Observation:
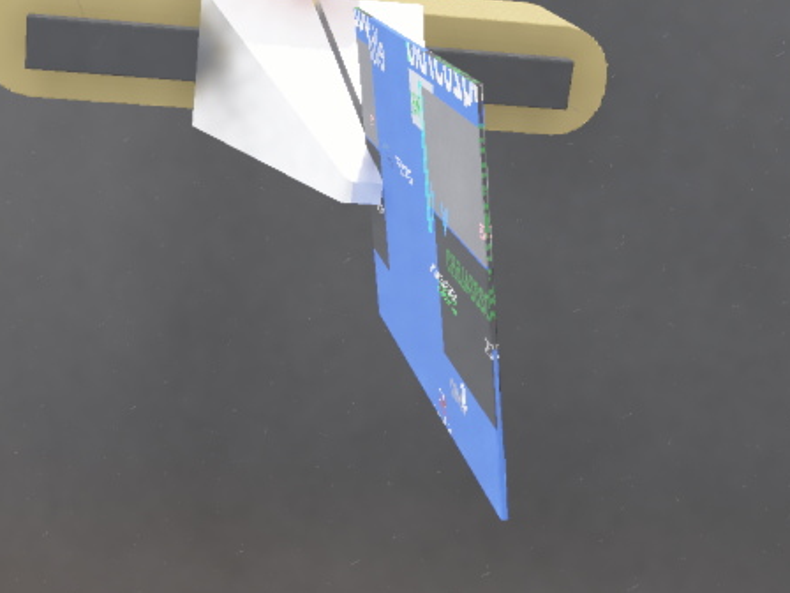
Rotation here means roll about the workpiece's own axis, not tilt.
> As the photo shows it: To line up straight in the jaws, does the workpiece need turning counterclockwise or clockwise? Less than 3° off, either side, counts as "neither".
clockwise
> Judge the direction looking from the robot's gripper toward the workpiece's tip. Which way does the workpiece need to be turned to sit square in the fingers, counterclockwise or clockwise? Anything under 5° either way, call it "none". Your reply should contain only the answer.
counterclockwise
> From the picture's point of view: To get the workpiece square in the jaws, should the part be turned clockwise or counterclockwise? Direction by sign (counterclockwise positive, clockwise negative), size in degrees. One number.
-11
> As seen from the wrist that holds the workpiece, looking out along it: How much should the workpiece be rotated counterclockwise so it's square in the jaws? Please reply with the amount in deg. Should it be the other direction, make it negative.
11
